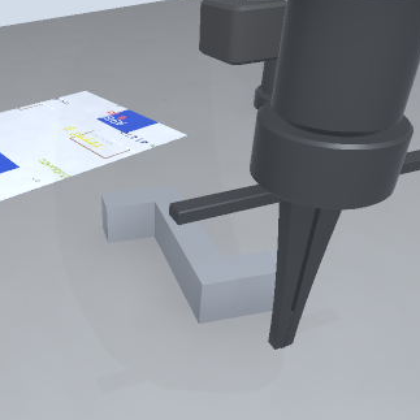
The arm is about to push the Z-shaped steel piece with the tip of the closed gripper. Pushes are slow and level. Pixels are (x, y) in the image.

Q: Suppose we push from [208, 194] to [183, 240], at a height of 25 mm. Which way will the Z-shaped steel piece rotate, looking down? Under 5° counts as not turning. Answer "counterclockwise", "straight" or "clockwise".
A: counterclockwise
